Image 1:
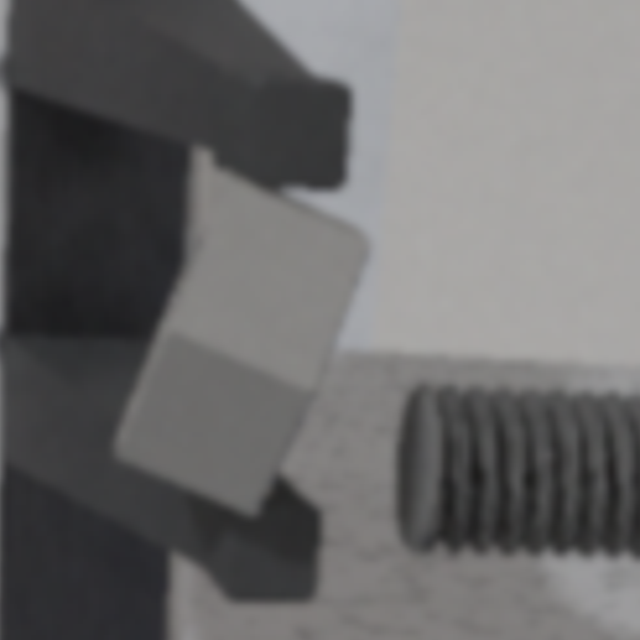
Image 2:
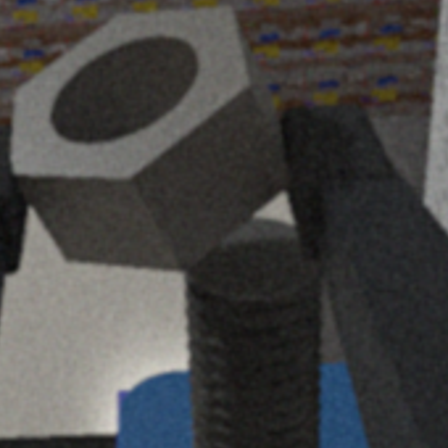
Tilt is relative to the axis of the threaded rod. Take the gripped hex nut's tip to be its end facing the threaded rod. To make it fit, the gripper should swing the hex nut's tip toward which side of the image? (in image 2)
Left

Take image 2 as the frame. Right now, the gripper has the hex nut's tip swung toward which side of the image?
Right

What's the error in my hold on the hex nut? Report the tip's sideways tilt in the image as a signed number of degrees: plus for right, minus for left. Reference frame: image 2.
19°

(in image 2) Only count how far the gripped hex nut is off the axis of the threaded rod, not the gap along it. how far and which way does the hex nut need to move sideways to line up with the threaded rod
8.4 mm right

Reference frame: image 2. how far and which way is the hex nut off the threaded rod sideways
8.4 mm left

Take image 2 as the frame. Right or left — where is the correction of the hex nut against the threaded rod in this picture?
Right

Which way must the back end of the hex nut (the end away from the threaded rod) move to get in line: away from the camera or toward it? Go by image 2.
Away from the camera
